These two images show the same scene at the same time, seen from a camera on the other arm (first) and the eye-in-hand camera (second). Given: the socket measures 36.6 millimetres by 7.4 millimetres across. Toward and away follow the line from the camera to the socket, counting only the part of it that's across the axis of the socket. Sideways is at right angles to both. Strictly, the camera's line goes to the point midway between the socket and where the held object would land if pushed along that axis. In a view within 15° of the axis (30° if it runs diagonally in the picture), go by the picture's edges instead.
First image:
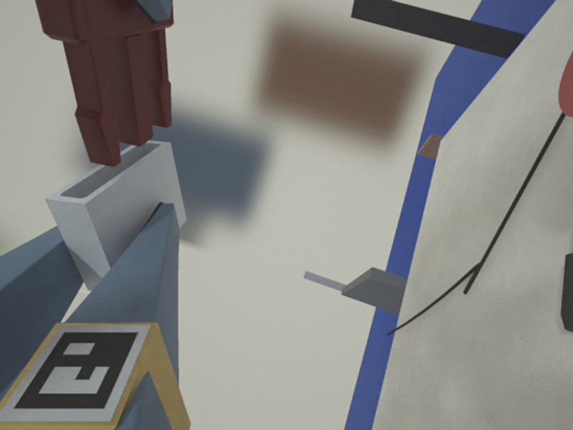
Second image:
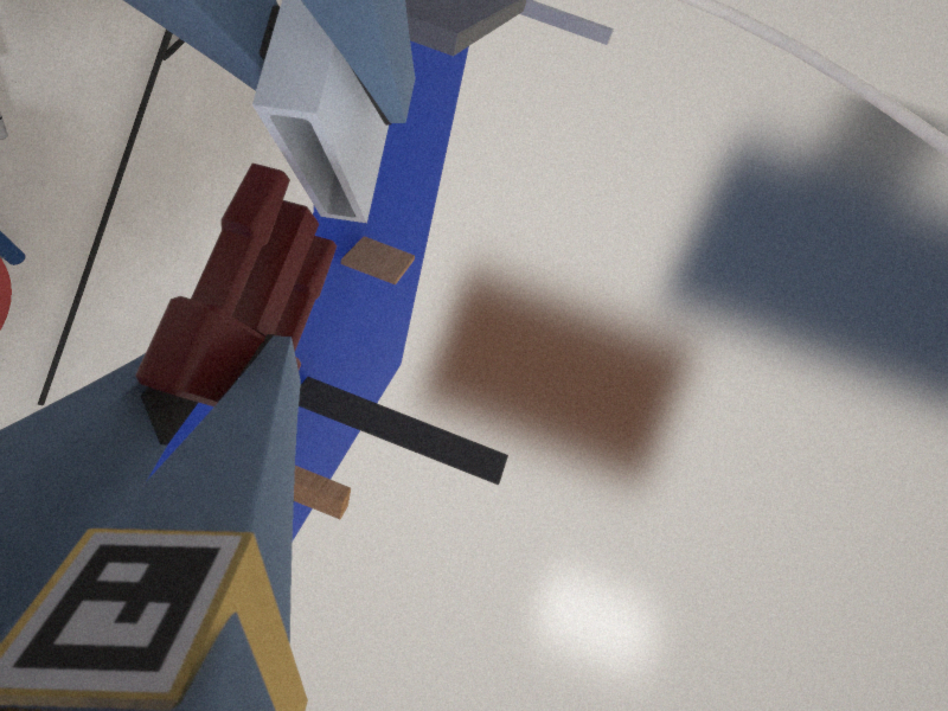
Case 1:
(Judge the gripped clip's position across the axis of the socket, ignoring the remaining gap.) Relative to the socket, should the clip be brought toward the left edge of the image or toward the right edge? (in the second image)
It should be brought toward the right edge.
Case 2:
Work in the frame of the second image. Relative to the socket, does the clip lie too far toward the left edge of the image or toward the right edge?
It lies too far toward the left edge.
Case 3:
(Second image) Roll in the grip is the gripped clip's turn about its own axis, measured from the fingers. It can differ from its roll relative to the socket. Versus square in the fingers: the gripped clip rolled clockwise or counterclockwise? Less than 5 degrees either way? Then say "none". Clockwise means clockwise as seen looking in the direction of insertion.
none
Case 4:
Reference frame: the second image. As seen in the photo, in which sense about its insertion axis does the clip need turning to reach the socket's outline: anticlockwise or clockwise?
clockwise
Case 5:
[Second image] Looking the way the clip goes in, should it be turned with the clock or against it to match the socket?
With it
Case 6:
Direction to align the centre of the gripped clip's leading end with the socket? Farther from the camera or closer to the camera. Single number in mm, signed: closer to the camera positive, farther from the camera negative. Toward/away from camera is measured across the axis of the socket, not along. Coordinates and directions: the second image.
6.5
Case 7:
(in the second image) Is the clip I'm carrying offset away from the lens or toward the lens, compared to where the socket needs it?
It's offset away from the lens.
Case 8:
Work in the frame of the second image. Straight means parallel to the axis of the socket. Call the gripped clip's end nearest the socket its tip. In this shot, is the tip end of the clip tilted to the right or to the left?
It's tilted to the right.
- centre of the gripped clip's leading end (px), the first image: [136, 140]
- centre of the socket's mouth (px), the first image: [117, 166]
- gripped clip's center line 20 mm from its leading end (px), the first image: [126, 67]
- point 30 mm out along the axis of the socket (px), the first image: [81, 52]
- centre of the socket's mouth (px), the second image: [319, 174]
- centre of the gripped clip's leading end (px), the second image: [299, 210]
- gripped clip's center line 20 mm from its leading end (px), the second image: [263, 295]
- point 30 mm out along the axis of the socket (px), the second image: [284, 311]
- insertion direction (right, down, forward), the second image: [0.16, -0.96, 0.22]
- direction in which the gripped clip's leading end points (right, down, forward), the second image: [0.30, -0.93, 0.21]
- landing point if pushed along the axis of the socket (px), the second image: [306, 184]
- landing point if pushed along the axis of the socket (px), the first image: [141, 160]
